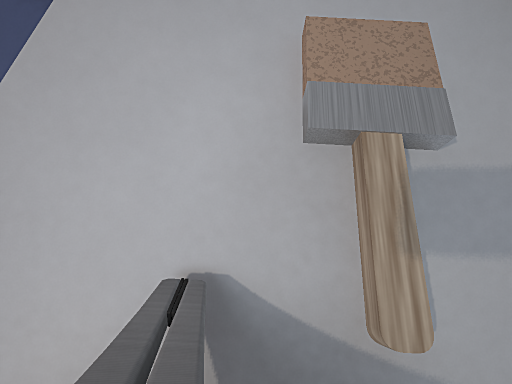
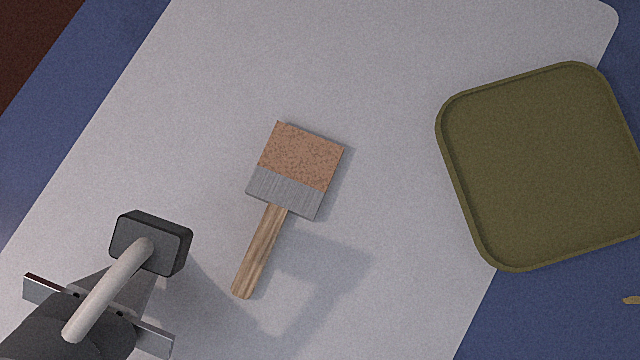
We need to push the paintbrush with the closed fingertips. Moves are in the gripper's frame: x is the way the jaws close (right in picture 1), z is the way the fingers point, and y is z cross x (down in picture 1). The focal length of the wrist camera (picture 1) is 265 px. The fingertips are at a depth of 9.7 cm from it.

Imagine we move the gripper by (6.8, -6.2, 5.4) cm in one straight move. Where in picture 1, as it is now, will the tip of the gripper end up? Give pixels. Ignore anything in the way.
(352, 107)

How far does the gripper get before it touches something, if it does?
About 8.5 cm
